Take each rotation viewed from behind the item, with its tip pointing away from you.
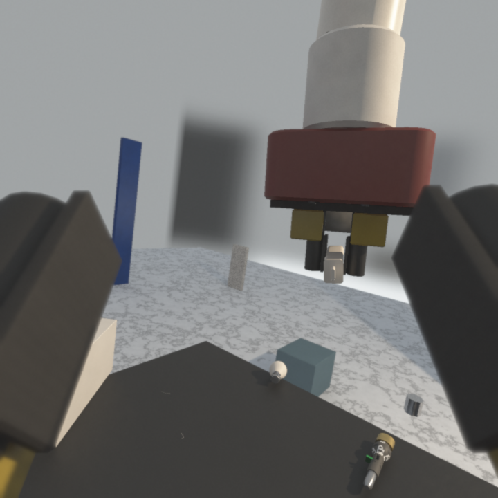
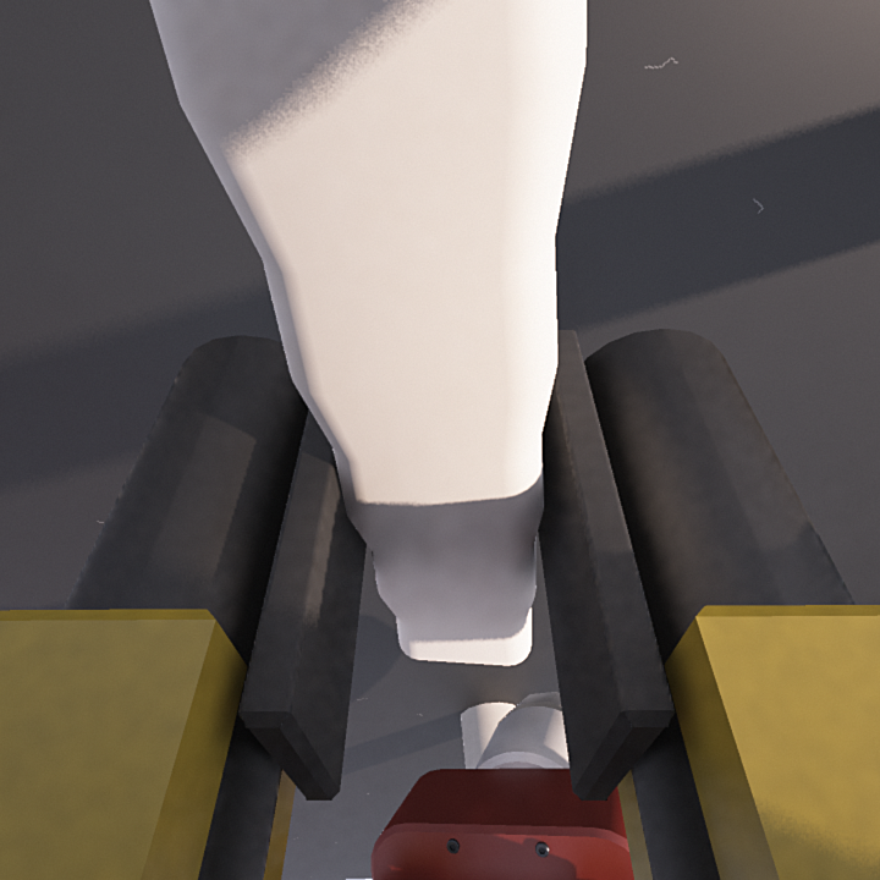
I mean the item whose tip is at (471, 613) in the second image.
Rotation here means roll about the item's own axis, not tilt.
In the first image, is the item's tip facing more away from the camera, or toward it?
Toward
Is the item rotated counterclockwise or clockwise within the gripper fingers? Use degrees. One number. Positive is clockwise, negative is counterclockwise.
5.1
